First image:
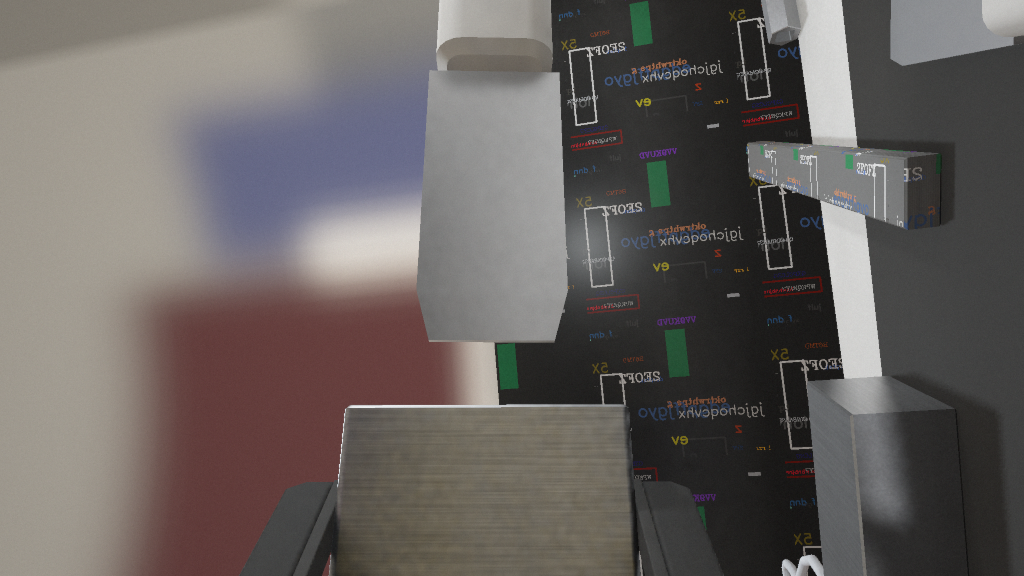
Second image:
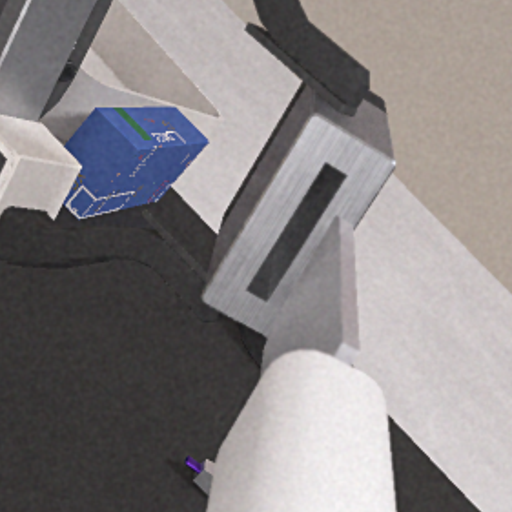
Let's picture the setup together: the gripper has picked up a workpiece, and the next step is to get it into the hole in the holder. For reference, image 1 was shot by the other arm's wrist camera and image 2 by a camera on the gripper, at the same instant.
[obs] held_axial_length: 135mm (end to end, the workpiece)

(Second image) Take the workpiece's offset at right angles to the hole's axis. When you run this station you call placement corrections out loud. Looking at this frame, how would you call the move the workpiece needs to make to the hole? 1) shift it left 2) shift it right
1

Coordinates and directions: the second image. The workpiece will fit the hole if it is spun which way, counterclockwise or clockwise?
clockwise

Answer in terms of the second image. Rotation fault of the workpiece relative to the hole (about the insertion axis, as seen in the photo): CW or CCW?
CCW

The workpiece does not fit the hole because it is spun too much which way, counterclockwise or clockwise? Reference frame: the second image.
counterclockwise

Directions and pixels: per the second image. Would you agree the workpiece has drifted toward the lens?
No

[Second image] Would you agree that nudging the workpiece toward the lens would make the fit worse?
No

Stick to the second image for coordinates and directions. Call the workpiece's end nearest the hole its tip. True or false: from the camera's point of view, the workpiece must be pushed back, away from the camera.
False
